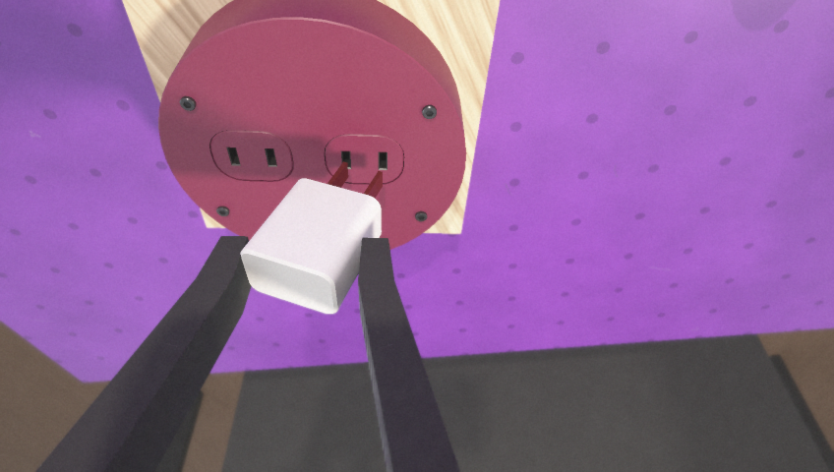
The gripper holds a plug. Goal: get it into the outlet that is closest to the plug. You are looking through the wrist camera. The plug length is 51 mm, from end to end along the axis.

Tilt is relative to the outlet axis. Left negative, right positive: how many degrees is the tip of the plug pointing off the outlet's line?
20°

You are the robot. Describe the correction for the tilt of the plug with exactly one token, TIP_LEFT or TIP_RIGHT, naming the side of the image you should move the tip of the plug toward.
TIP_LEFT
